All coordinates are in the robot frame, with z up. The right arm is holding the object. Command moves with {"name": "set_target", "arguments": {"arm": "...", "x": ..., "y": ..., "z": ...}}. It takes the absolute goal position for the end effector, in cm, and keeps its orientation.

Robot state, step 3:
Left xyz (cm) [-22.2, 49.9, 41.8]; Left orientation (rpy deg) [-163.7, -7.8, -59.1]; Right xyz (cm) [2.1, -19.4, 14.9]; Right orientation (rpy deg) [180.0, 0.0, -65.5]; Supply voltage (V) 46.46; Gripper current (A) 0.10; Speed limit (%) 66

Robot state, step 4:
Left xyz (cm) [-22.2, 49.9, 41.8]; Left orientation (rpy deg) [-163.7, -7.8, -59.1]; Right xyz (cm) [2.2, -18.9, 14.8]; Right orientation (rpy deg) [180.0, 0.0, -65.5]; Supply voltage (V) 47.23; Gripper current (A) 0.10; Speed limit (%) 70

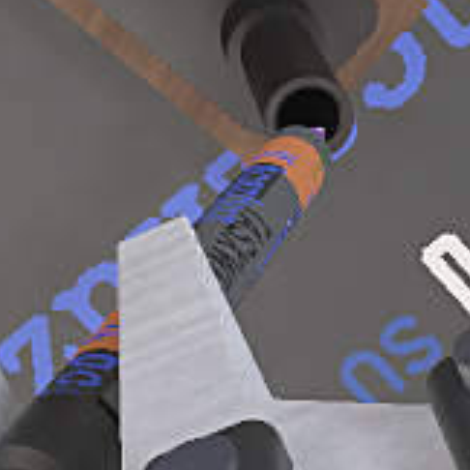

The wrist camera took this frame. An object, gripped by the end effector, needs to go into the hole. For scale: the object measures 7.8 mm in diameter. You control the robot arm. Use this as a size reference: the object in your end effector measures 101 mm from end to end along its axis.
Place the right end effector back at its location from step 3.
{"name": "set_target", "arguments": {"arm": "right", "x": 2.1, "y": -19.4, "z": 14.9}}
